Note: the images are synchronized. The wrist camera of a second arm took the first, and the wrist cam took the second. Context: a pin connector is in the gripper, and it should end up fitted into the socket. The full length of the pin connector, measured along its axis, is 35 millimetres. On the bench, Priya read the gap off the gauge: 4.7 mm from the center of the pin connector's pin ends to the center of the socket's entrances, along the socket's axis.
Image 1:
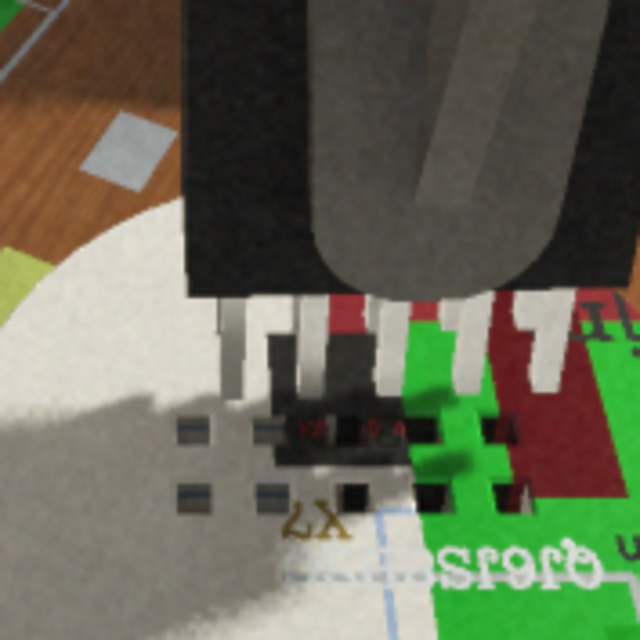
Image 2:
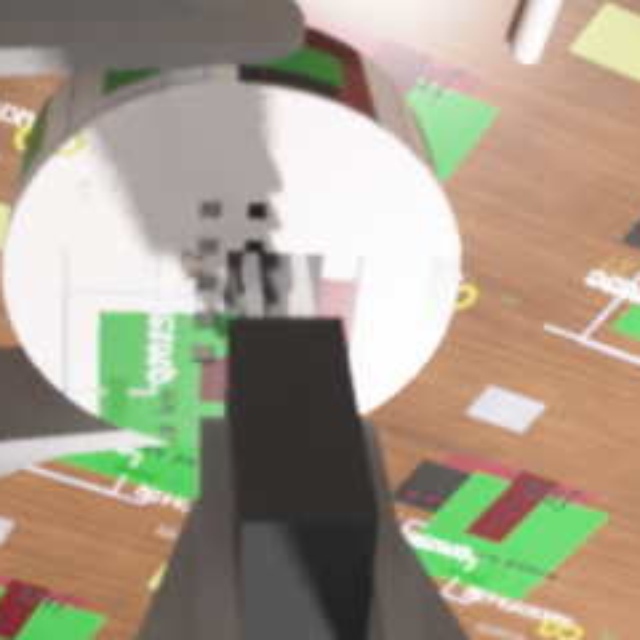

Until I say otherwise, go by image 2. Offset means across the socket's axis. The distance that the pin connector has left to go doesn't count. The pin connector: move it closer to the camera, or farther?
Closer

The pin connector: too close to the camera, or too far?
Too far

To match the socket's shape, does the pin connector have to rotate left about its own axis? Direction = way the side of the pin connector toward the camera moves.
no

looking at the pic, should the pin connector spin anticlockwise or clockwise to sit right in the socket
clockwise

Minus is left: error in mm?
4 mm

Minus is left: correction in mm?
-4 mm

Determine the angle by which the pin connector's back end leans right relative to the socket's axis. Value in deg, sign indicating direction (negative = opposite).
0

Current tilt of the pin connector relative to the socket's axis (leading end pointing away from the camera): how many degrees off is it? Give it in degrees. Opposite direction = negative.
0
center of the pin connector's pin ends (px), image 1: (382, 354)
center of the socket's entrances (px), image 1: (349, 460)
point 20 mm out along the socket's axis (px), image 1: (367, 238)
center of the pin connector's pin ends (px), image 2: (270, 333)
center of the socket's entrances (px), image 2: (229, 285)
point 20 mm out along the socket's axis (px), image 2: (237, 426)
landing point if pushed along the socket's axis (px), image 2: (267, 303)
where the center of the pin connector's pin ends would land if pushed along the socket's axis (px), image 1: (377, 402)
